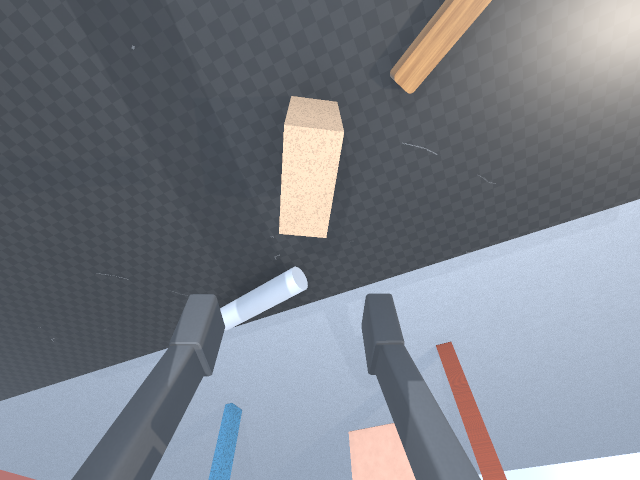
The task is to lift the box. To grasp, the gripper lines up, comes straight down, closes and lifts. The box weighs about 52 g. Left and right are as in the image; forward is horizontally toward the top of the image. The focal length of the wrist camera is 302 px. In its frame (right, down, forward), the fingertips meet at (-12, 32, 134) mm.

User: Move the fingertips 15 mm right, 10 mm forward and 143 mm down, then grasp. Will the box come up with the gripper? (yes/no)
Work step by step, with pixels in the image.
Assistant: Open fingertips: (281, 158) and (360, 158)
Their height above the table: 24 mm
Way in: clear.
The fingers overlap it by 47 mm from their tips.
Width at the pads: 36 mm
Once gripped, the pads press on it head-on.
Weight: about 52 g
Center of mass: (308, 166), 2 mm horizontally from the middle of where it's gripped
The pads can hold that.
Answer: yes

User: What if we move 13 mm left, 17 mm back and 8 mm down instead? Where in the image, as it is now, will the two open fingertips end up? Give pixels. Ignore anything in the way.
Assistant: (206, 320) and (332, 320)

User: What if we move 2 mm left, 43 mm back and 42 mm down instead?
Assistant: (247, 302) and (345, 301)
